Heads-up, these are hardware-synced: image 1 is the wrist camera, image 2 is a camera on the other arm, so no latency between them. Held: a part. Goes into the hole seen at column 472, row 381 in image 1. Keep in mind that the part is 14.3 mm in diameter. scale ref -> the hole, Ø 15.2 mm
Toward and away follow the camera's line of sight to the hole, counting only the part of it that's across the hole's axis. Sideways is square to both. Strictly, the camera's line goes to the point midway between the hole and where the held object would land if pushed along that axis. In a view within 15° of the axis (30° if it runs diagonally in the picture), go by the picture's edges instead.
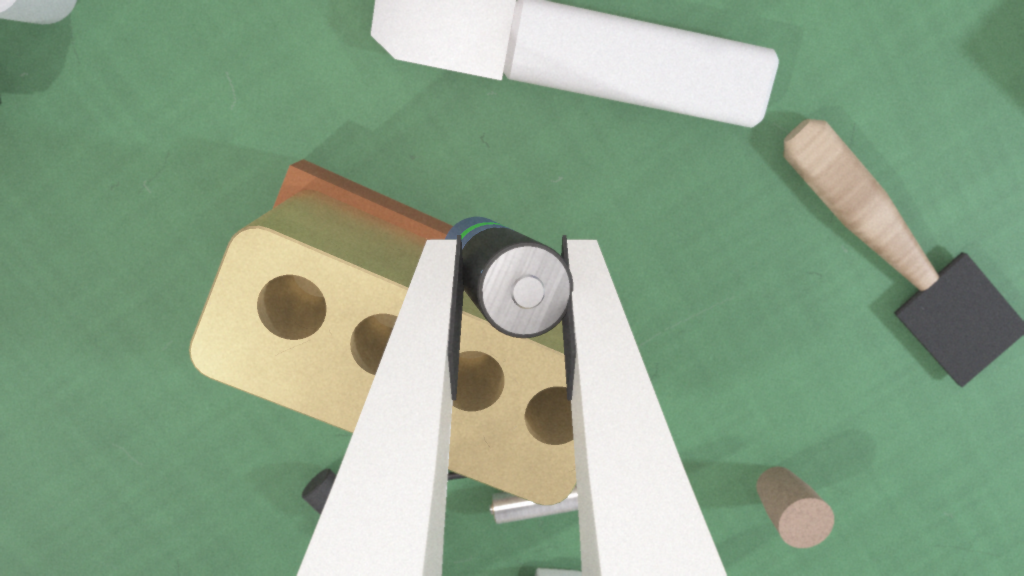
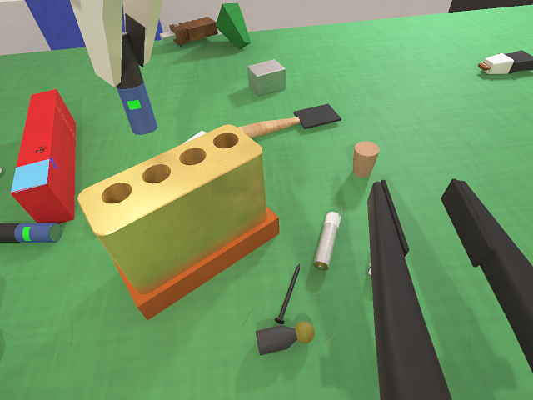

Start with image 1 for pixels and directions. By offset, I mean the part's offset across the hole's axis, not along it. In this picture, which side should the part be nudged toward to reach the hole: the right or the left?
It should be nudged toward the left.

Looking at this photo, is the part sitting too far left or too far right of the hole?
It's sitting too far right.

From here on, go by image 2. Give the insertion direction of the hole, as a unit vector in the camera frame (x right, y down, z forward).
[0.05, 0.68, 0.73]

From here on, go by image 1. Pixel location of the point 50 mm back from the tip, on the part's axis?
[526, 290]

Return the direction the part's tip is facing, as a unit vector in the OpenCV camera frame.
[-0.19, -0.17, 0.97]

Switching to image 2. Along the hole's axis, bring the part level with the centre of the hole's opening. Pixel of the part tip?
[149, 140]

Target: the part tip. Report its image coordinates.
[145, 129]

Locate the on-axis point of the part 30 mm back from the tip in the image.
[127, 76]

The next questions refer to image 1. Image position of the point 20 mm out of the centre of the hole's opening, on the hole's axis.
[473, 419]

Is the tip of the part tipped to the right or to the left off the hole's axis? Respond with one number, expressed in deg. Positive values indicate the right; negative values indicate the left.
-7.6

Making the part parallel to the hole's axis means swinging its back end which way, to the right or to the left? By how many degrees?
left, 7.6°

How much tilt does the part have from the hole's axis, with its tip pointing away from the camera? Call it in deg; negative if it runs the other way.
5.3

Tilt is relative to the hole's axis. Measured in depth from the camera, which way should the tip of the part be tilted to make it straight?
Toward the camera

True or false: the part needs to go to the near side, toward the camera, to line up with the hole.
False

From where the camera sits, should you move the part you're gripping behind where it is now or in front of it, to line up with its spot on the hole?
Behind

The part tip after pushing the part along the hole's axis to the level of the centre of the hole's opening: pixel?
[475, 242]

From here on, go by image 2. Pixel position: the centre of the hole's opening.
[192, 156]

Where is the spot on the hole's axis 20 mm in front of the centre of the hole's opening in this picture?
[184, 126]

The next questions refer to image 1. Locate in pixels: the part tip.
[476, 250]
